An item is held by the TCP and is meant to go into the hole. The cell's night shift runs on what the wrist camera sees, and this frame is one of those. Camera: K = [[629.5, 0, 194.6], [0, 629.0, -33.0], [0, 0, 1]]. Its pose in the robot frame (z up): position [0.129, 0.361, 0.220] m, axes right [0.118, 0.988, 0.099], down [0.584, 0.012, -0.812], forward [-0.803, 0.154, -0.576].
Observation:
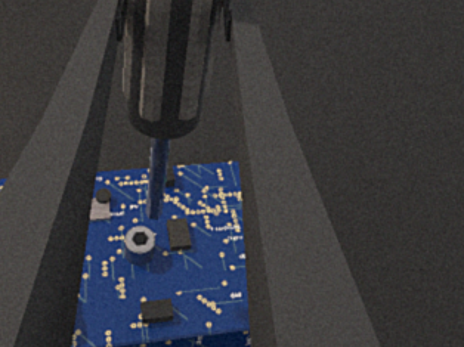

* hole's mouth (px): (140, 238)
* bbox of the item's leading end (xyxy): [145, 207, 161, 220]
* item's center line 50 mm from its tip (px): (165, 95)
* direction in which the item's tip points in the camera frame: [-0.10, 0.83, 0.55]
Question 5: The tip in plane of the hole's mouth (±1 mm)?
no
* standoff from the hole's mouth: 22.6 mm
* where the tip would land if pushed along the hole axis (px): (150, 259)
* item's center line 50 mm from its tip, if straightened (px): (163, 89)
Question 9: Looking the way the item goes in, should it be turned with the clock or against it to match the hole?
Against it
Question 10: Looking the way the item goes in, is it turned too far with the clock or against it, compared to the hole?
With it
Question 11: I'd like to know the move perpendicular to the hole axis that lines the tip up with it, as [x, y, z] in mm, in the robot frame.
[-7.9, -2.8, -0.6]
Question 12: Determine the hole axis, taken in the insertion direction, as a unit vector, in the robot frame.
[0.08, 0.00, -1.00]
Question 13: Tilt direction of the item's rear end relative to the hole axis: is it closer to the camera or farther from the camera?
closer
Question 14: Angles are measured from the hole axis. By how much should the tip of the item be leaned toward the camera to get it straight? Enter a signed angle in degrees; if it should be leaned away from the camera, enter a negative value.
3°
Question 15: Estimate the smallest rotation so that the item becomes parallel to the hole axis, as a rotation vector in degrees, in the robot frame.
[0, -3, 0]
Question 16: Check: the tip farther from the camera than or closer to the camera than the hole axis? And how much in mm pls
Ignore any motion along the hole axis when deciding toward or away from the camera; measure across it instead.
closer, 7.5 mm
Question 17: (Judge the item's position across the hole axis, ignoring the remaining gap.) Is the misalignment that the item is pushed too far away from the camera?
No
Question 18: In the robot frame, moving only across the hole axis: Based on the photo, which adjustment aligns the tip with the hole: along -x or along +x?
-x
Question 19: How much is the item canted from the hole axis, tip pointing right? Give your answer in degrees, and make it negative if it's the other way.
-1
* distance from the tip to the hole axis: 8.4 mm
